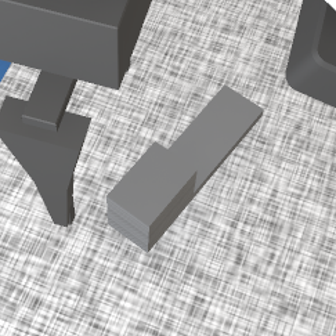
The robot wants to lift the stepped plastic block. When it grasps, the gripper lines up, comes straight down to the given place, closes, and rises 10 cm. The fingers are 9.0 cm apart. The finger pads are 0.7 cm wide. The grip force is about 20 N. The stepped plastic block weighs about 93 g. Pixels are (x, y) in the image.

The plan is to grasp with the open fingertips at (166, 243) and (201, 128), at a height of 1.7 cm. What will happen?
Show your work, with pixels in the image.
Way in: clear.
The fingers overlap it by 2.7 cm from their tips.
They only catch its edge, so the first finger pushes it aside.
Answer: A finger catches its edge, and pushes it aside.
